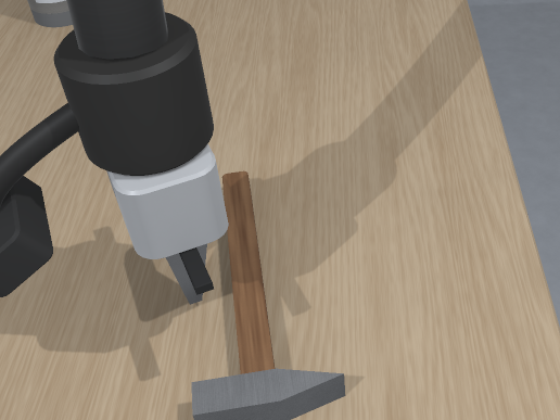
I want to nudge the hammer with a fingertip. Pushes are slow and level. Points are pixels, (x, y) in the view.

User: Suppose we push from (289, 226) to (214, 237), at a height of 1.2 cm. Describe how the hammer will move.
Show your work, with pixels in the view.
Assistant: In the view, it goes mostly left.
The center of mass is at (254, 380).
The push's line passes above the center of mass.
Pushing left, above the center of mass, turns it counterclockwise.
Answer: It slides, and turns counterclockwise by about 15° (seen from above).
